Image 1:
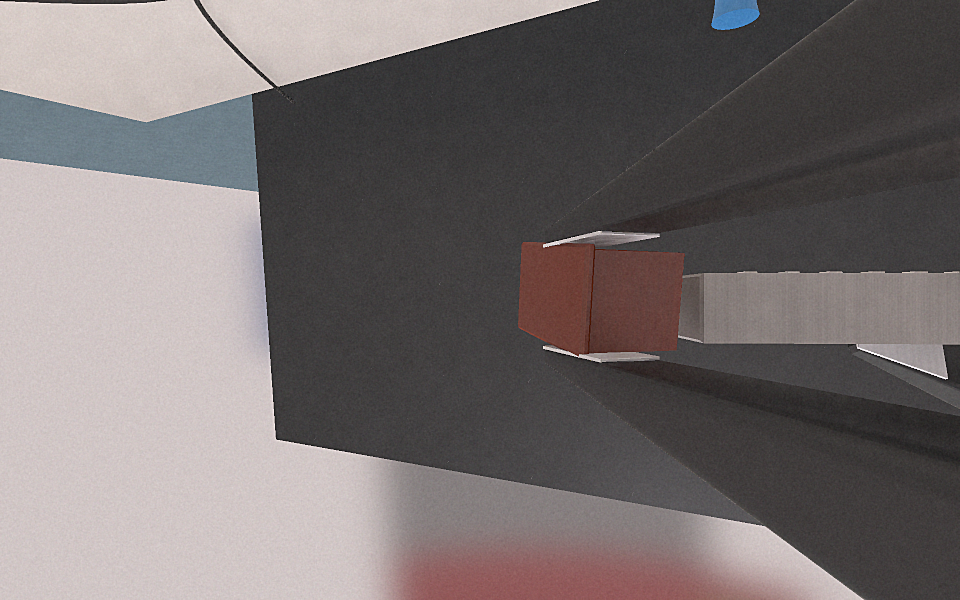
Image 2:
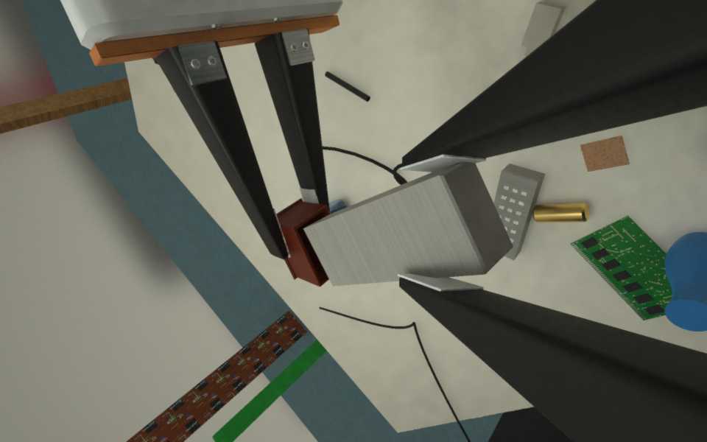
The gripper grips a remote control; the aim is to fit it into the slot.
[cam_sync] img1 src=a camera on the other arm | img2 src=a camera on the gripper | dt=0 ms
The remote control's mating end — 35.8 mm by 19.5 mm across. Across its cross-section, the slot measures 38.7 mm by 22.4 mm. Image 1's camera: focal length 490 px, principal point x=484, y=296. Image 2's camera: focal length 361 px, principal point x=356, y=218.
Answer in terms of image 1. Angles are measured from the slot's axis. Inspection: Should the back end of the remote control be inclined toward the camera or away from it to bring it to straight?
The back end should be inclined 18.8° away from the camera.
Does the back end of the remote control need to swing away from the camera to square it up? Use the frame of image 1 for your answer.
Yes
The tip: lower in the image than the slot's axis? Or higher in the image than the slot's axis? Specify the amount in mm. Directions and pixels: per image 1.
4 mm lower
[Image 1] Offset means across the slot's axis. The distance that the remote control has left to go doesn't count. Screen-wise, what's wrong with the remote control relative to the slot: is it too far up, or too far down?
It's too far down on the screen.
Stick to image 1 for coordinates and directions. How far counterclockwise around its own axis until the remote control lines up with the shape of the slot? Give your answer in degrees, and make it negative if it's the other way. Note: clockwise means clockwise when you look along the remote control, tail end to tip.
6.7
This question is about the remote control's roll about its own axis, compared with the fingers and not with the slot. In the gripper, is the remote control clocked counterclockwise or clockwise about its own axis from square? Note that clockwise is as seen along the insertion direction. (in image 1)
Counterclockwise
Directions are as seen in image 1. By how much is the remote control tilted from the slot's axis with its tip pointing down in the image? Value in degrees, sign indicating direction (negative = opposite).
-0.1
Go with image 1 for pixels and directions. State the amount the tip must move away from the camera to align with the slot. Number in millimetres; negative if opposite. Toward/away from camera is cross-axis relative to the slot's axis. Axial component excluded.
3
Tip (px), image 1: x=677, y=306
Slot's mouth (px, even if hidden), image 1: x=635, y=293
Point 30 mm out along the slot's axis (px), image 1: x=714, y=293
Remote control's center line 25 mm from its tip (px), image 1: x=758, y=307
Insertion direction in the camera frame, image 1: [-0.96, 0.00, -0.29]
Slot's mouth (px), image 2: x=323, y=246
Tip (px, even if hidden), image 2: x=330, y=249
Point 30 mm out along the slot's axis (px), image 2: x=356, y=255
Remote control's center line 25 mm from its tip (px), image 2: x=354, y=243
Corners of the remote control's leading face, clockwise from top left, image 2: x=304, y=229, x=329, y=216, x=355, y=268, x=332, y=284
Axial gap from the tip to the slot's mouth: 13 mm
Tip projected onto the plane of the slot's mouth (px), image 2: x=317, y=245
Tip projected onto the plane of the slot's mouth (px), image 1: x=640, y=307
